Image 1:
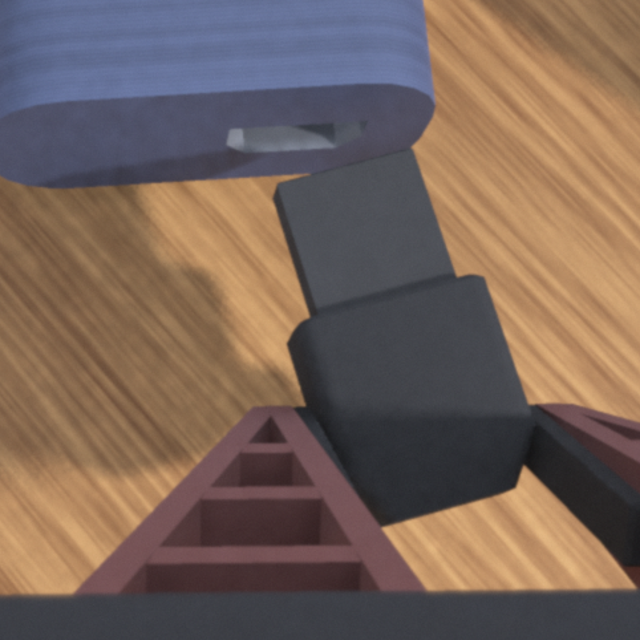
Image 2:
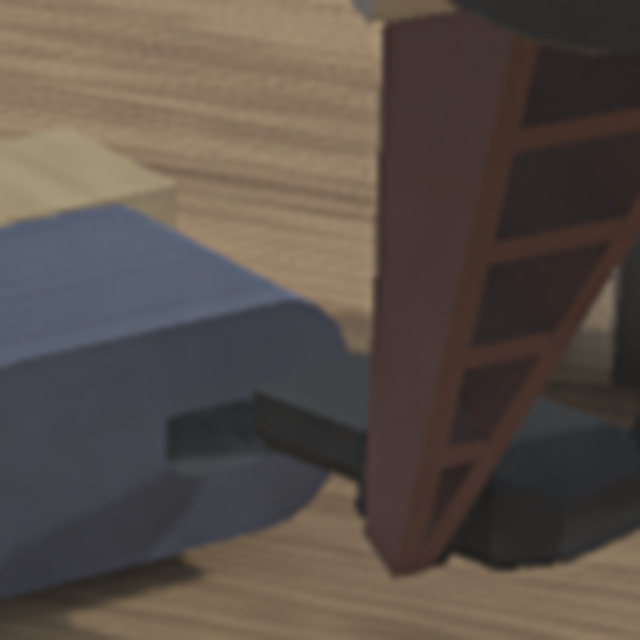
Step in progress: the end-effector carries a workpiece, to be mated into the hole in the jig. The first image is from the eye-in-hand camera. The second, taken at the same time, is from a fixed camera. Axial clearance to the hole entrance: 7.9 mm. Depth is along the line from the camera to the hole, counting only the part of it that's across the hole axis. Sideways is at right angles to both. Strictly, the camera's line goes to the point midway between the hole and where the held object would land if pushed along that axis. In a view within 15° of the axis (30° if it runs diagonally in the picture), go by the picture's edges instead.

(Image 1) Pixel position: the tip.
x=339, y=176

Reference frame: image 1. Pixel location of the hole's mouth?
x=294, y=138

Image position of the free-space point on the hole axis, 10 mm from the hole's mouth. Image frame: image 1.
x=301, y=212

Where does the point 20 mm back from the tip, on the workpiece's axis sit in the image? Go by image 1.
x=389, y=330

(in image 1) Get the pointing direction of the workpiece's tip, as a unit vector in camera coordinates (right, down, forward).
[-0.27, -0.95, 0.19]

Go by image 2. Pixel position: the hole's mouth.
x=228, y=435

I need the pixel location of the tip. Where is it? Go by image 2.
x=302, y=401

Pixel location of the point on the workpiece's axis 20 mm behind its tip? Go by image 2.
x=443, y=454

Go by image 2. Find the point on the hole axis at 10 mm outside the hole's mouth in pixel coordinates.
x=283, y=466

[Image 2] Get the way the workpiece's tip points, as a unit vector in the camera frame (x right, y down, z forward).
[-0.73, -0.24, 0.64]

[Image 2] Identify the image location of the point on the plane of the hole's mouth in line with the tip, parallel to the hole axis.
x=259, y=377

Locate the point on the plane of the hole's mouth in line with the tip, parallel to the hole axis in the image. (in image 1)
x=332, y=116

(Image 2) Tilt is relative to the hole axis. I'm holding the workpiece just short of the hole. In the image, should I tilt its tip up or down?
Up

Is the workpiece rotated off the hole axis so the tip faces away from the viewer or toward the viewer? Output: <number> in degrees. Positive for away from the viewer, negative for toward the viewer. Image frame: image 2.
-9.7

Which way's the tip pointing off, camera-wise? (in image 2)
Toward the camera.
